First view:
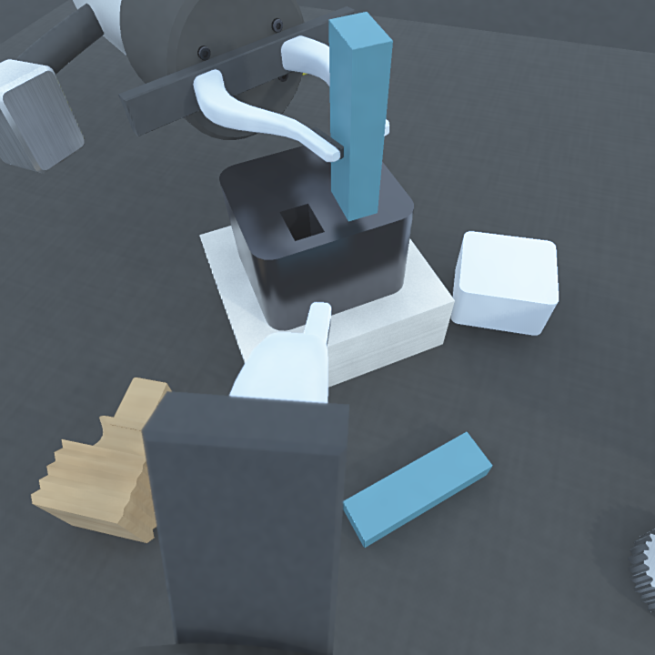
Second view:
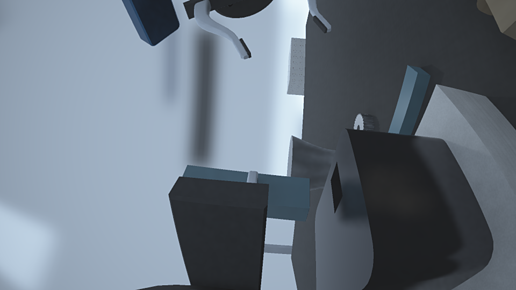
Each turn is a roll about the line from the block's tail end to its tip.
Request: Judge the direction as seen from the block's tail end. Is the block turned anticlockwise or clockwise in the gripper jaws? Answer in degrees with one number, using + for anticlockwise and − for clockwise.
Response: -17
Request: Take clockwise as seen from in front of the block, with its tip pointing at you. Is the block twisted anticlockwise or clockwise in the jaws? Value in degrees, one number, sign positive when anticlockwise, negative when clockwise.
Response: 17
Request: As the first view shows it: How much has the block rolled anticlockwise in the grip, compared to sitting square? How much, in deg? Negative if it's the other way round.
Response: -17
